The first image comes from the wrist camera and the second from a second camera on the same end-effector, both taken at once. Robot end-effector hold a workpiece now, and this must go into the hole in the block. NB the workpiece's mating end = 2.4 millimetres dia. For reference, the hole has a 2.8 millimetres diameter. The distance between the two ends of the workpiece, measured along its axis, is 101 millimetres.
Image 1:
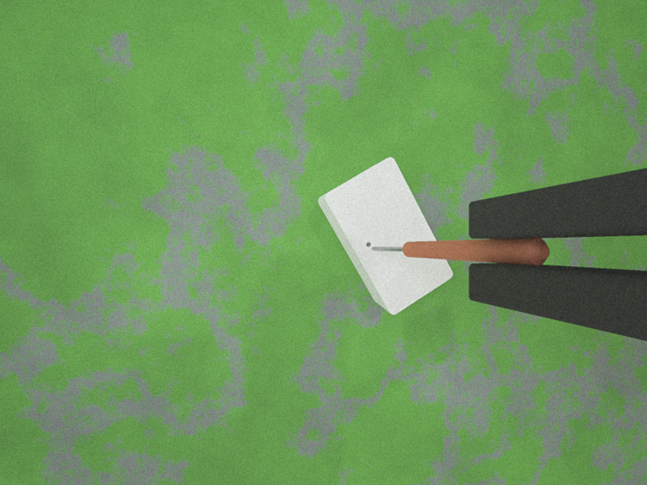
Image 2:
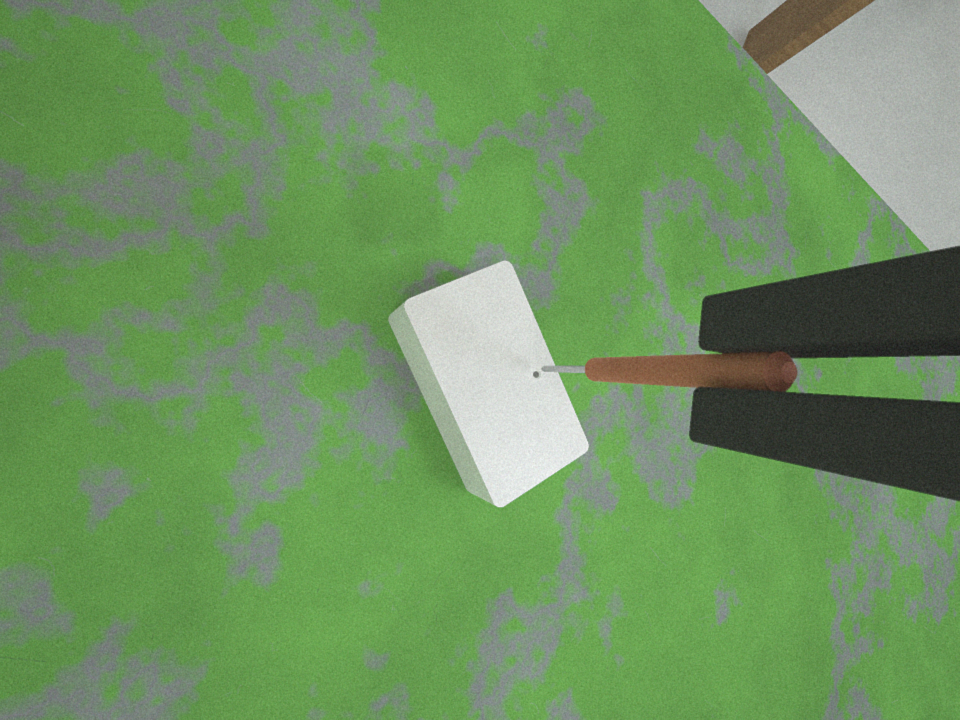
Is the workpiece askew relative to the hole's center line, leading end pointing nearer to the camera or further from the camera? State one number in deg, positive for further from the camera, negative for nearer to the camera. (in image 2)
+7

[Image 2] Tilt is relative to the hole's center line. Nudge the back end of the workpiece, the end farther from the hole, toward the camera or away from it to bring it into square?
Away from it

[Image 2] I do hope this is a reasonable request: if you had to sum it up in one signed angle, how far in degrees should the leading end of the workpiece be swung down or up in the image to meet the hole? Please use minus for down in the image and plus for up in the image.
-3°

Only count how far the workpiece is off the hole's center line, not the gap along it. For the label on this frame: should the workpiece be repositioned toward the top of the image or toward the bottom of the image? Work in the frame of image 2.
Bottom

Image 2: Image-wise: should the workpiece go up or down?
Down
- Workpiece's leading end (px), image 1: [371, 248]
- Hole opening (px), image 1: [368, 244]
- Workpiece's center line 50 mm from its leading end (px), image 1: [423, 249]
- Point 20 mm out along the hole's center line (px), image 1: [381, 247]
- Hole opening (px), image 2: [536, 374]
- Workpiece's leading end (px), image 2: [541, 368]
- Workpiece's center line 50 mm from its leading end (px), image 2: [615, 369]
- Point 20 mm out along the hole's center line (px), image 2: [565, 371]
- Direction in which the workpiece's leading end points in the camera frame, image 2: [-0.28, 0.00, 0.96]
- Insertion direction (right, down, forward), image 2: [-0.39, 0.07, 0.92]
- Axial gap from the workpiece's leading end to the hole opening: 3.4 mm
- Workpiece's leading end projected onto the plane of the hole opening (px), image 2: [536, 369]
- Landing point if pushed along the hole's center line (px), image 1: [369, 248]
